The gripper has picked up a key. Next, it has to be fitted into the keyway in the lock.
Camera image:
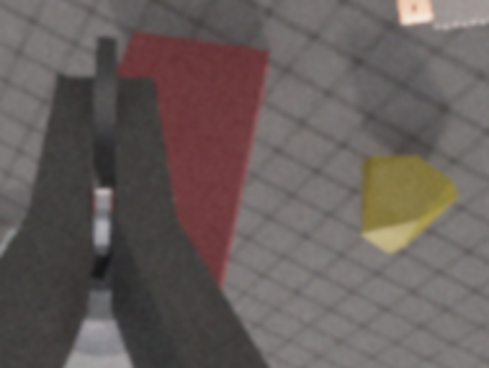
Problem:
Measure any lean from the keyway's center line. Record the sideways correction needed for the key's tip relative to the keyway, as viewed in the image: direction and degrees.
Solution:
Right, 3°
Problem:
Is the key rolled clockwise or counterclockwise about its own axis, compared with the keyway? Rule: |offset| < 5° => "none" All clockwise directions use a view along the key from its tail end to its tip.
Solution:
counterclockwise
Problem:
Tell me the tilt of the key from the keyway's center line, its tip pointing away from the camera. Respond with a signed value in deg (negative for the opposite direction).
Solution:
-1
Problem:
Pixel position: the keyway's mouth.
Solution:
(102, 261)
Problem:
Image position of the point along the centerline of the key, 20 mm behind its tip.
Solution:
(103, 173)
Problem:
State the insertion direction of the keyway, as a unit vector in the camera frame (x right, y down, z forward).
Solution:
[0.02, 0.76, 0.65]
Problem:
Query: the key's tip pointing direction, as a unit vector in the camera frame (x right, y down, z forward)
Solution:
[-0.04, 0.77, 0.63]
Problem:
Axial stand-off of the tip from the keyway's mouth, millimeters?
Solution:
4 mm
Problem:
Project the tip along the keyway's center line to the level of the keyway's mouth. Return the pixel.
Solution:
(102, 261)
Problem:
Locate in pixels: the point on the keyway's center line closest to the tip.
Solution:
(101, 249)
